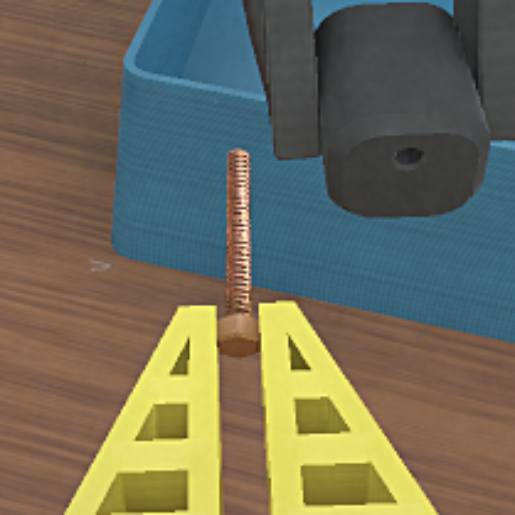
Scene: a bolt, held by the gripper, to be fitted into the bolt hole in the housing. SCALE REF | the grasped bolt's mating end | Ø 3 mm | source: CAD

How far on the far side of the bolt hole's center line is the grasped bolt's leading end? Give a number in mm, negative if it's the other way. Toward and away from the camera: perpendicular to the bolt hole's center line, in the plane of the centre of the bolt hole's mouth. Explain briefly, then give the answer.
Tip at (238, 155), bolt hole at (409, 159)
Gap along the axis ≈ 0.2 mm
Pushed straight in, it lands at (238, 154)
Its miss has a component of 24.9 px closer to the camera
Scale that way ≈ 4.98 px/mm
Offset = 24.9 / 4.98 = 5.0 mm
Final answer: -5.0
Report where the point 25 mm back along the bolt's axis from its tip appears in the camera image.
(238, 335)
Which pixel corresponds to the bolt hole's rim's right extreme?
(422, 158)
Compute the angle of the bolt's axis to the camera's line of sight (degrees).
50 deg
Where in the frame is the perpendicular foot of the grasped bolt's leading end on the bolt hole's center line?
(409, 160)
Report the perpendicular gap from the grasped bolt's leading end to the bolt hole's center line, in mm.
22.4 mm
